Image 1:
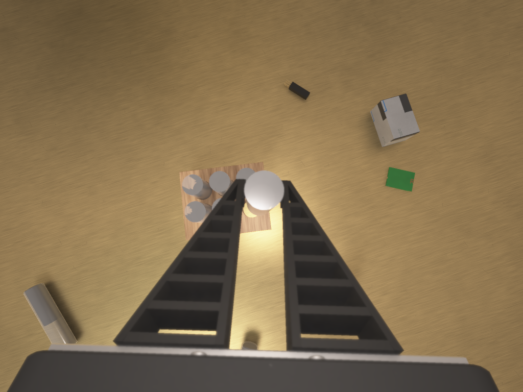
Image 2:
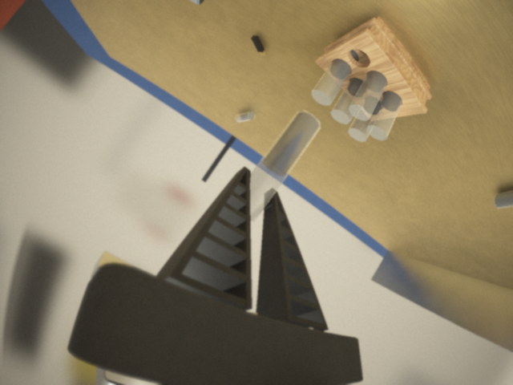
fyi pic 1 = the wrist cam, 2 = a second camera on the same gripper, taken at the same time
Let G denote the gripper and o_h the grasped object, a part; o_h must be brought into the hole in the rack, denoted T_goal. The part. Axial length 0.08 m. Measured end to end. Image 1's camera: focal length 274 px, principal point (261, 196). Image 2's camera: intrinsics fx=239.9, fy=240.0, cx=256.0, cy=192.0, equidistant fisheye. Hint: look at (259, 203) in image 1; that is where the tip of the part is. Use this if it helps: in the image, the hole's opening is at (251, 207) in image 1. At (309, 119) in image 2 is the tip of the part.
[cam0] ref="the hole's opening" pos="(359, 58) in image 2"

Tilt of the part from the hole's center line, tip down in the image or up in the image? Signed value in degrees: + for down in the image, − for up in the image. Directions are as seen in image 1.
1
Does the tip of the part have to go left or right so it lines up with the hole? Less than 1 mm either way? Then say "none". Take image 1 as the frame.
Left
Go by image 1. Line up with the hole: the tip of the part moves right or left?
Left
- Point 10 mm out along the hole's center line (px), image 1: (251, 207)
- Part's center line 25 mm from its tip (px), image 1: (260, 200)
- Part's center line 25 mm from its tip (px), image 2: (289, 146)
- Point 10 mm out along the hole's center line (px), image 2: (355, 65)
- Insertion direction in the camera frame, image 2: [0.55, -0.83, 0.09]
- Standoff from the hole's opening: 83 mm
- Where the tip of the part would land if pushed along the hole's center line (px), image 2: (354, 50)
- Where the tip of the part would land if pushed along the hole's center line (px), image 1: (259, 208)
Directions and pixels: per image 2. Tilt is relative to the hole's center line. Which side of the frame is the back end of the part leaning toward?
Left
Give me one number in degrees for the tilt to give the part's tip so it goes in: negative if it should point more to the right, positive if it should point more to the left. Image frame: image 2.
+2°
